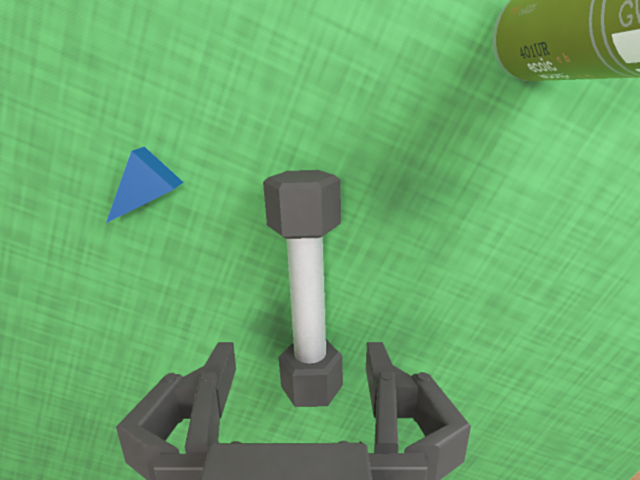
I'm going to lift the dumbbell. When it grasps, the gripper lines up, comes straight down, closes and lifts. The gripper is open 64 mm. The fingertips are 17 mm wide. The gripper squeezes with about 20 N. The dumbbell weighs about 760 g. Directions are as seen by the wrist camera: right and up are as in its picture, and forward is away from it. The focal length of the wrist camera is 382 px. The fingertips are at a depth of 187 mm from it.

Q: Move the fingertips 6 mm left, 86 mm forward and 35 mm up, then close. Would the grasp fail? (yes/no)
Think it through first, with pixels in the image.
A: Open fingertips: (252, 270) and (342, 270)
Their height above the table: 13 mm
Way in: clear.
The fingers overlap it by 20 mm from their tips.
Width at the pads: 24 mm
Once gripped, the pads press on it head-on.
Weight: about 760 g
Center of mass: (307, 294), 15 mm horizontally from the middle of where it's gripped
The pads can hold that.
Answer: no
